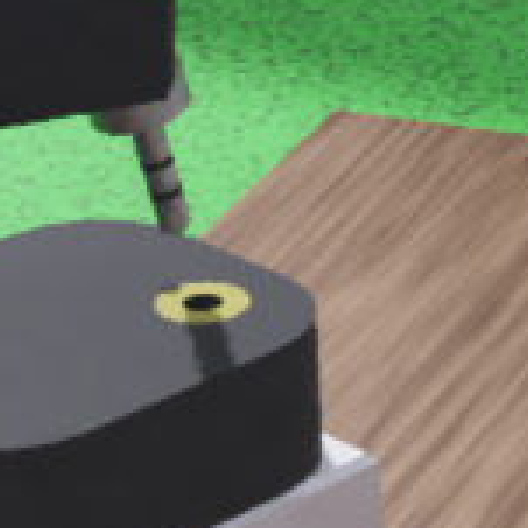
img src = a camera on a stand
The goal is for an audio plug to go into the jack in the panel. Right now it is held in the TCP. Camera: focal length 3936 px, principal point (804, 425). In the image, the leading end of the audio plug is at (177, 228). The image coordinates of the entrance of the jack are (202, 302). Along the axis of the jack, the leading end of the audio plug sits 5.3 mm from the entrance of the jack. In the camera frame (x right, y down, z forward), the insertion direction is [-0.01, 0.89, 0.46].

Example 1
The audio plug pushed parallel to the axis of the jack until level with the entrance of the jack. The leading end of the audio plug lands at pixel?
(180, 275)
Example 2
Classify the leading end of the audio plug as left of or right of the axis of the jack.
Left
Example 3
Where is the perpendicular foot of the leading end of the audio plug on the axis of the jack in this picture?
(199, 254)
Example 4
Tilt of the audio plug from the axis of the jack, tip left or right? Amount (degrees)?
Right, 12 degrees
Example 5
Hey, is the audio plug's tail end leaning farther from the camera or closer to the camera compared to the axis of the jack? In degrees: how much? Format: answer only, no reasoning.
Closer, 4 degrees
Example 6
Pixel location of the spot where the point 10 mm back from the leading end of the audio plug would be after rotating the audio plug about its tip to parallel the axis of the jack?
(171, 138)
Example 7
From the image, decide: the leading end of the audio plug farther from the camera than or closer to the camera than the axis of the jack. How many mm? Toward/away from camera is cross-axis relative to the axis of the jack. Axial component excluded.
Farther, 7 mm
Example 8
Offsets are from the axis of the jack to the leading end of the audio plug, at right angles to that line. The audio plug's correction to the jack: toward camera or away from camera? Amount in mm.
Toward camera, 7 mm.
